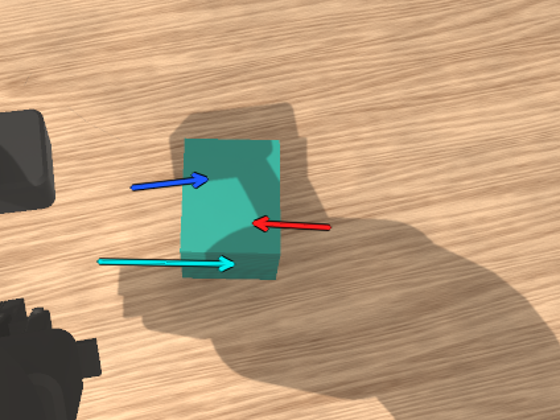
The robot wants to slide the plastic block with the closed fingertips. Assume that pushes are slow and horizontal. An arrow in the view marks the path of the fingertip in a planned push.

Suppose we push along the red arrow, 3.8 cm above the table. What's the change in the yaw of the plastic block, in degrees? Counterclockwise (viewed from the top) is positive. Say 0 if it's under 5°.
-16
